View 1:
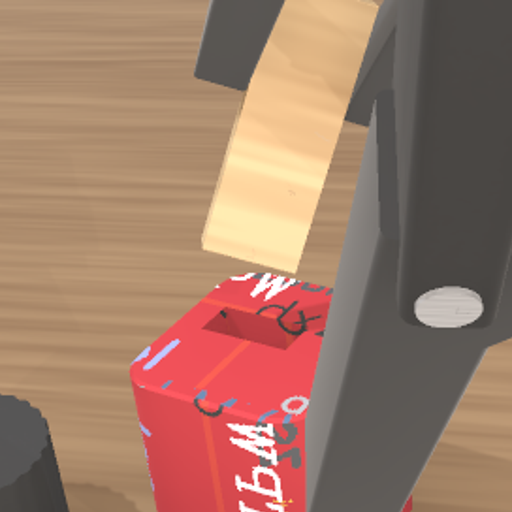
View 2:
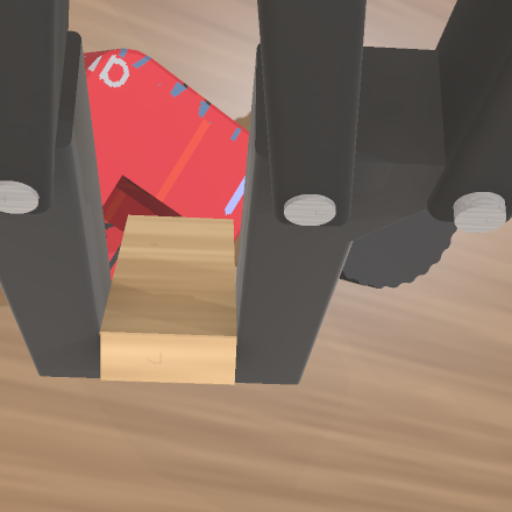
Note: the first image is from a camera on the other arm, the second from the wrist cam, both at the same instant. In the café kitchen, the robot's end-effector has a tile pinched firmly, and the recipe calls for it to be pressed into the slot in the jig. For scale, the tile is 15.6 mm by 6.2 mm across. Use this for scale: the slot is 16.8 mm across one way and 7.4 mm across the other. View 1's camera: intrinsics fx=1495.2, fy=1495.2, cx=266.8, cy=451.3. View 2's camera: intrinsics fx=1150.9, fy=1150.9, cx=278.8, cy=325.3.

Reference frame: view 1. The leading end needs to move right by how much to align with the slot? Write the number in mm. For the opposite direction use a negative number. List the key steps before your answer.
Leading end at (247, 256), slot at (254, 327)
Gap along the axis ≈ 13.3 mm
Pushed straight in, it lands at (257, 325)
Its miss has a component of 2.6 px right
Scale that way ≈ 5.96 px/mm
Offset = 2.6 / 5.96 = 0.4 mm
=> -0.4
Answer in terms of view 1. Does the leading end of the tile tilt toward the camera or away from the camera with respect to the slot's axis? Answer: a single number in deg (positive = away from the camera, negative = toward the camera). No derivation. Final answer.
-12
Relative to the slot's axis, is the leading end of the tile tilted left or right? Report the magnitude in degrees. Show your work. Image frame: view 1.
Leading end at (247, 256)
30 mm back along its center line: (301, 76)
If it were straight, that would be at (224, 83)
The difference has a component of 78.4 px right
At about 6.55 px/mm, that's 78.4 / 6.55 = 12.0 mm
Its back end leans asin(12.0 / 30) = 24° that way, so its leading end points left
=> left, 24°
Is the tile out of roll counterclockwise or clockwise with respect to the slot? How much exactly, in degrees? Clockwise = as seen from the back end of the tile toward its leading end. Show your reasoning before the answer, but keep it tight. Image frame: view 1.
Across its leading end, its midline runs from (201, 244) to (293, 268)
Matched to the slot, that would run from (209, 238) to (287, 275)
So it's rolled about 35° counterclockwise
=> counterclockwise, 35°
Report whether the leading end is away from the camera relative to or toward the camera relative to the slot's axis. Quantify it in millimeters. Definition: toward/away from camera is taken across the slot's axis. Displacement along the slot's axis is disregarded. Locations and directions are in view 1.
away, 0.7 mm
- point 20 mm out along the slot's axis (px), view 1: (240, 222)
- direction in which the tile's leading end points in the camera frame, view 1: [-0.28, 0.88, 0.38]
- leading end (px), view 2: (180, 236)
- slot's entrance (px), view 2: (152, 223)
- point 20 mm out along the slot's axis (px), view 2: (200, 236)
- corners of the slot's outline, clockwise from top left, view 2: (122, 174), (204, 231), (180, 270), (97, 214)
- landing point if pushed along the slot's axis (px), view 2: (149, 227)
